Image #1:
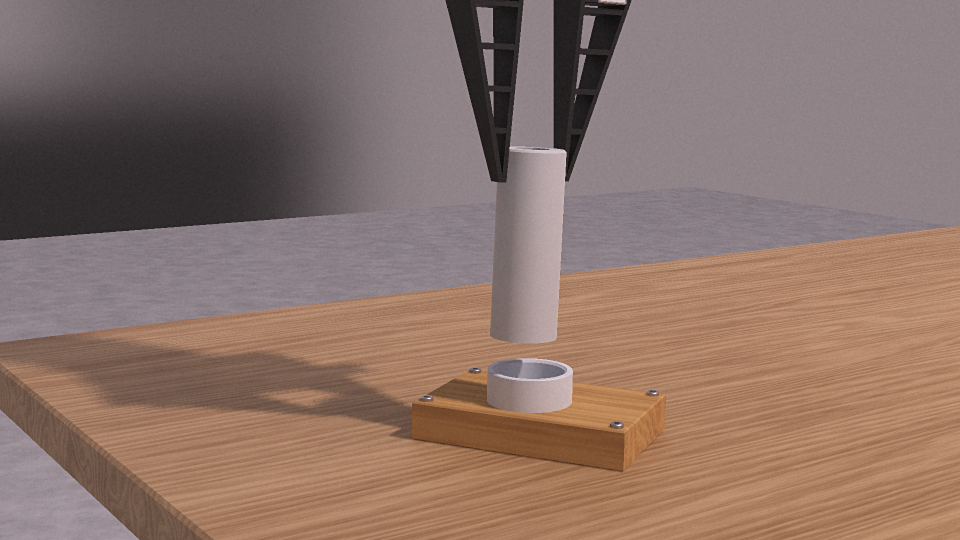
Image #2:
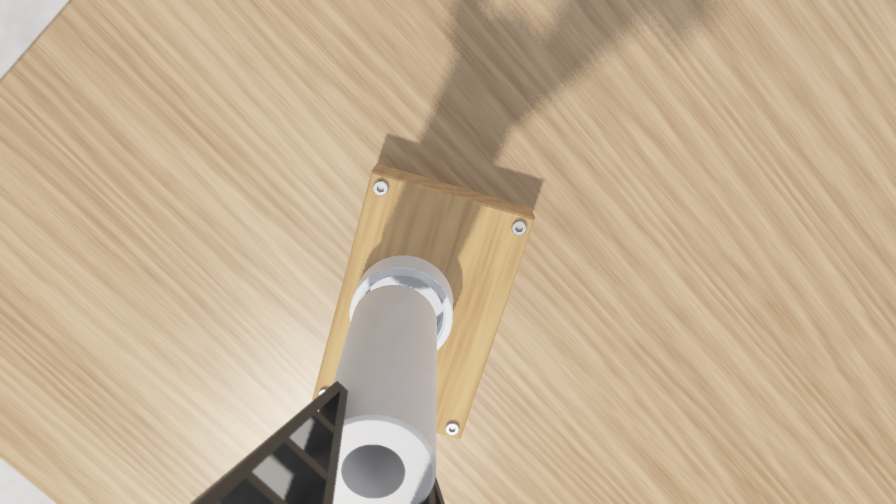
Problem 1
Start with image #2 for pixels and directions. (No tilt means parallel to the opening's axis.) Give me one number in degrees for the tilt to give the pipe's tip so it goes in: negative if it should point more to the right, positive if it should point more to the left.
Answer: -2°
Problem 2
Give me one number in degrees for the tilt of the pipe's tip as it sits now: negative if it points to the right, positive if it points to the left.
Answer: +2°
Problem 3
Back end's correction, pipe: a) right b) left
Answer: b
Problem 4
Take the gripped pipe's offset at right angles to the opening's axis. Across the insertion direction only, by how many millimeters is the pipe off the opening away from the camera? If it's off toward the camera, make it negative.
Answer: -3 mm
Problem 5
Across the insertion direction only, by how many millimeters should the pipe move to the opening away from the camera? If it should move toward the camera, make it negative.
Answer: +3 mm
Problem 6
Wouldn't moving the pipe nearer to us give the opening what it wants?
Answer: No
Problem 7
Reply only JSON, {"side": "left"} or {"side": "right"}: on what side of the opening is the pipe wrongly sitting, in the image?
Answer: {"side": "left"}
